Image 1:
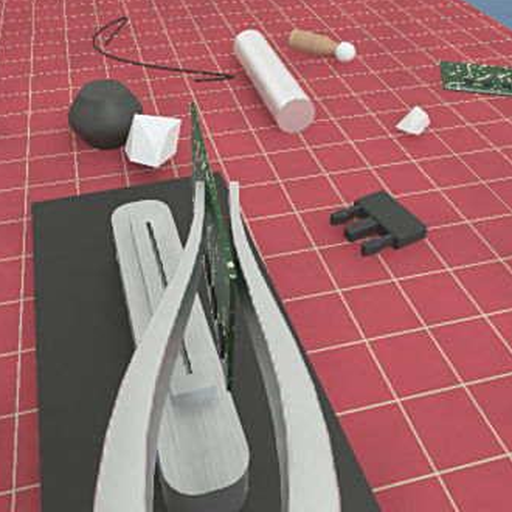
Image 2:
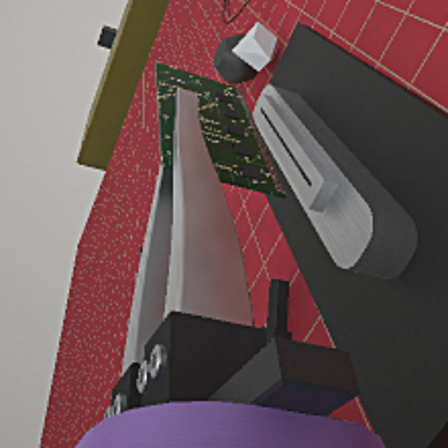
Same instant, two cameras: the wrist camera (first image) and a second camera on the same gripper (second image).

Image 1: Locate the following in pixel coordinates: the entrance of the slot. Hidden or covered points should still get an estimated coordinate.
(166, 286)
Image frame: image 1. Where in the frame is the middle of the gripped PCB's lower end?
(209, 284)
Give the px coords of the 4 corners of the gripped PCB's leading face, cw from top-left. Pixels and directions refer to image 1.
(193, 209), (196, 209), (230, 385), (225, 386)
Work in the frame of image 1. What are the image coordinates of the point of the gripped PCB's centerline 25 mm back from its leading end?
(209, 232)
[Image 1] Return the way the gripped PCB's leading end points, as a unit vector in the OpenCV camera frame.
[-0.01, 0.82, 0.57]
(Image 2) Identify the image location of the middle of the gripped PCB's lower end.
(259, 133)
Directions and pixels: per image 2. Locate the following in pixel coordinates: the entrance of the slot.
(281, 140)
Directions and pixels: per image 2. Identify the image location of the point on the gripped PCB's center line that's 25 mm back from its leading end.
(210, 119)
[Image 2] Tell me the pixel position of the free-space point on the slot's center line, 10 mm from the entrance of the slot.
(264, 135)
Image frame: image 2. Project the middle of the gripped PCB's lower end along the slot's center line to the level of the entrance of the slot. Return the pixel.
(309, 148)
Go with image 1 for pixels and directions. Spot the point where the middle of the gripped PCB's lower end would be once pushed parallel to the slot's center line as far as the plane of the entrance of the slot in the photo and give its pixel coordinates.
(209, 333)
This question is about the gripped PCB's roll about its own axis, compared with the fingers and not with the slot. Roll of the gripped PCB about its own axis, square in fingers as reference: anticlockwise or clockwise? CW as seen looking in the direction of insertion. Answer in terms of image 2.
Anticlockwise
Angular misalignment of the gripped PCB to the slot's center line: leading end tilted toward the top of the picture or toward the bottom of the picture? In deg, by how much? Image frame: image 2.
Up, 0.6°
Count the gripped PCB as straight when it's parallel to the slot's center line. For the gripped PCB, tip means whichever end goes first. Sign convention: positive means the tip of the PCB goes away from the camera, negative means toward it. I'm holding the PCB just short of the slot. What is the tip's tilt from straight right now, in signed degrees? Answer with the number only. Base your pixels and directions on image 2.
1.5
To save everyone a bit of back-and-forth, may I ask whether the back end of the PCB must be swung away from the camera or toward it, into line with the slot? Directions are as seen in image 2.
Away
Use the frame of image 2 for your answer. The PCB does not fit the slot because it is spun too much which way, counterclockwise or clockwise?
clockwise
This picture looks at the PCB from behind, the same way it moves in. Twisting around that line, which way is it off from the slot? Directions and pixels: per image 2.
Clockwise.
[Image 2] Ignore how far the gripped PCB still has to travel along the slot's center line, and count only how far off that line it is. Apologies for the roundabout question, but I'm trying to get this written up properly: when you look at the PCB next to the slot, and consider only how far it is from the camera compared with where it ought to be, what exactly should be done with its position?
Move it farther from the camera
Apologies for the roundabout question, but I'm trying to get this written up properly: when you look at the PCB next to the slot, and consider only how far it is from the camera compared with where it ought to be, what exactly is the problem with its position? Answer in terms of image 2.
It's too close to the camera
